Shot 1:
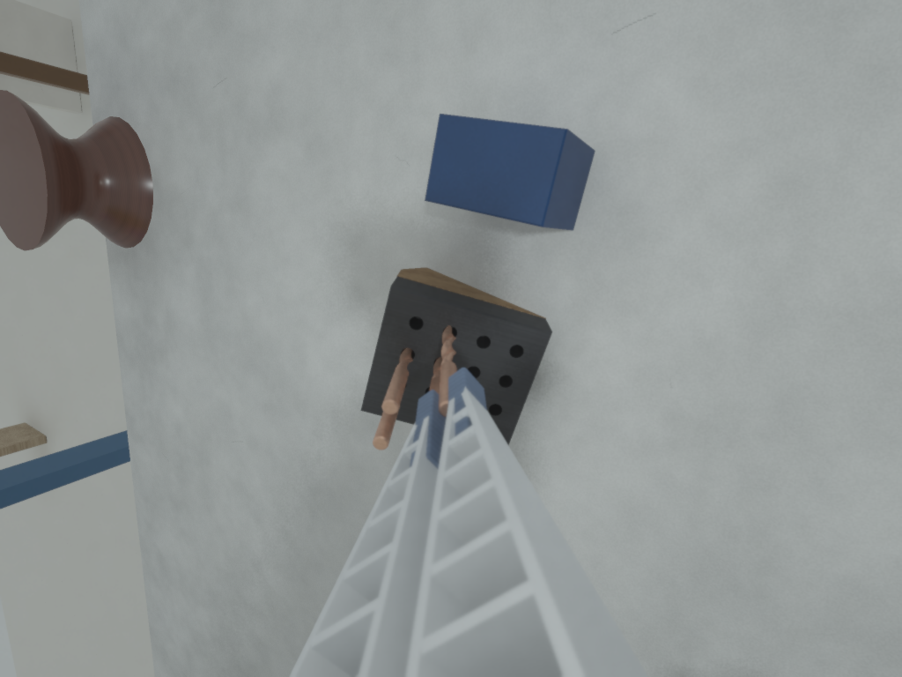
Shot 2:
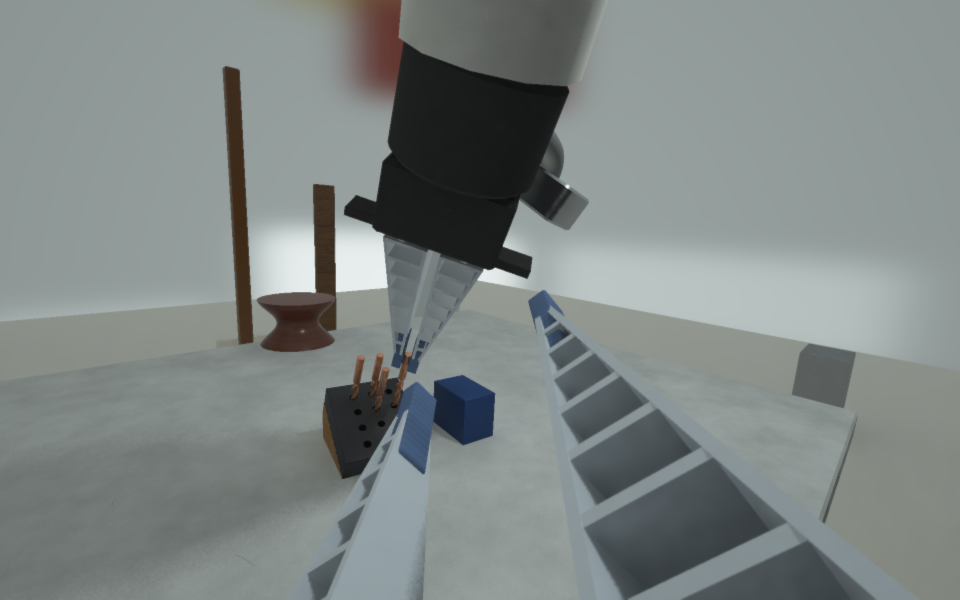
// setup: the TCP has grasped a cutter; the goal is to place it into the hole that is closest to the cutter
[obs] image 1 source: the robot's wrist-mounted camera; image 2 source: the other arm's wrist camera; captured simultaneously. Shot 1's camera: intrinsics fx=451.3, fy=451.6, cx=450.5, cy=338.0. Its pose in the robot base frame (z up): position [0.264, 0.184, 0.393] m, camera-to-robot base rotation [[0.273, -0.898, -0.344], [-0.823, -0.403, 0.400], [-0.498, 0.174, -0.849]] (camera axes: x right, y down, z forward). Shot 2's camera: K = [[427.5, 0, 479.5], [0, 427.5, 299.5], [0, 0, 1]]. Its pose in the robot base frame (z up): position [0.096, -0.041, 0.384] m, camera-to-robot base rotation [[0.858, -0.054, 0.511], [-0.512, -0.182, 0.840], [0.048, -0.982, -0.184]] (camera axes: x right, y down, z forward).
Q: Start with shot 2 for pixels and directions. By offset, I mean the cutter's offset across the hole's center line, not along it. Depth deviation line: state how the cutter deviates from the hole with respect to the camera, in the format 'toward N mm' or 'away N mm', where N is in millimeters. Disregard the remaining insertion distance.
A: away 1 mm
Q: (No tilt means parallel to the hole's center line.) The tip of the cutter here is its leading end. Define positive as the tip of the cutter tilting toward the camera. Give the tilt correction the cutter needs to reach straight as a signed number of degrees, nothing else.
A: 3
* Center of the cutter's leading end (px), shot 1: [448, 331]
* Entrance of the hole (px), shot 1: [450, 332]
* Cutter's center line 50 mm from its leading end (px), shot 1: [448, 393]
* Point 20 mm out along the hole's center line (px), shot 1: [447, 351]
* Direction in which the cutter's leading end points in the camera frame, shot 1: [0.00, -0.38, 0.92]
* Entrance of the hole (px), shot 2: [393, 405]
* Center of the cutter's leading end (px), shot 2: [394, 404]
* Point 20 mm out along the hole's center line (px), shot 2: [398, 388]
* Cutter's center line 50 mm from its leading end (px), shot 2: [405, 362]
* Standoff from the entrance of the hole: 0 mm
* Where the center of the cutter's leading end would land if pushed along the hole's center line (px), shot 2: [394, 404]
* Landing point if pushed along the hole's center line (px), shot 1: [448, 331]
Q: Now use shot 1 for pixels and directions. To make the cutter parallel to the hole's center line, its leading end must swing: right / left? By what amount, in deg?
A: Right, 2°
